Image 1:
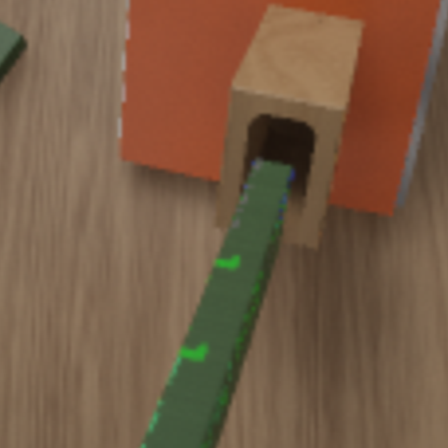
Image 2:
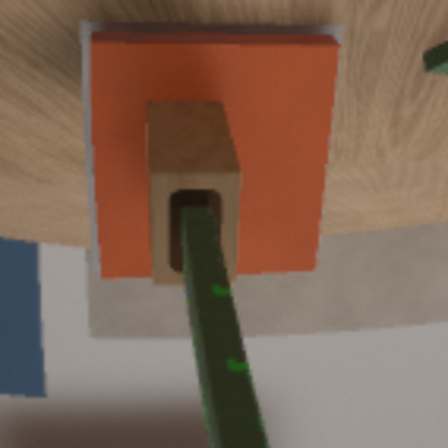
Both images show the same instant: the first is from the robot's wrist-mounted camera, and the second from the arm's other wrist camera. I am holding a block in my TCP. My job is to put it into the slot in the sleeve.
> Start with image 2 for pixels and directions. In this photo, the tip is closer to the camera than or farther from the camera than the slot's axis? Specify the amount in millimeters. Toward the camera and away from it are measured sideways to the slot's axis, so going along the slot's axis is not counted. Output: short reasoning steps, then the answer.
Image 2: tip at (197, 240), slot at (195, 232)
Image 1: tip at (267, 205), slot at (275, 172)
Let g be the gap along the axis, d the offset away from image 2's camera, and s the offset to the right in image 2
s ≈ 0.2 mm
In image 2 it looks 1.6 mm out along the axis: 0.58 g + 0.82 d = 1.6
In image 1 it looks 5.2 mm out along the axis: 0.56 g - 0.8 d + 0.21 s = 5.2
Solving: g = 6.0 mm, d = -2.3 mm
=> Closer, 2.3 mm

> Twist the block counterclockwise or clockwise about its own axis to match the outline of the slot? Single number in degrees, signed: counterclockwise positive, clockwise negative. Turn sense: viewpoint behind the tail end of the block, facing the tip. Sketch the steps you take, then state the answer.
Across its tip, its midline runs from (182, 241) to (213, 240)
Matched to the slot, that would run from (182, 241) to (213, 240)
So it's rolled about 0°
=> 0

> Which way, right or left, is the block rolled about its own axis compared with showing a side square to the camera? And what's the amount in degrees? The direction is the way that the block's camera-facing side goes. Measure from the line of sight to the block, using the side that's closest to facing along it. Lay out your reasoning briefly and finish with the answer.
Across its tip, its midline runs from (182, 241) to (213, 240)
Square to the camera, that would run from (182, 242) to (213, 238)
So it's rolled about 8° right
=> Right, 8 degrees
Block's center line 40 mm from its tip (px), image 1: (203, 389)
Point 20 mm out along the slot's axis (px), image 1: (250, 247)
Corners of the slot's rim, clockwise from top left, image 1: (250, 110), (318, 124), (299, 229), (236, 216)
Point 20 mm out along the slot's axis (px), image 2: (205, 295)
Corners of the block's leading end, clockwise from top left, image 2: (181, 206), (213, 205), (212, 272), (182, 273)
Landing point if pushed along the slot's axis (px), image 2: (194, 223)
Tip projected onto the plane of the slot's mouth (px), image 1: (274, 184)

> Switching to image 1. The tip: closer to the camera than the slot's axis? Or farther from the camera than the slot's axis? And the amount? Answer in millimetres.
Farther, 2.2 mm

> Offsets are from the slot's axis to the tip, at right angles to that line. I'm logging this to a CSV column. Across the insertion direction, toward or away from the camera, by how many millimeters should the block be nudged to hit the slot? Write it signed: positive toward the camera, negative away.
2.2
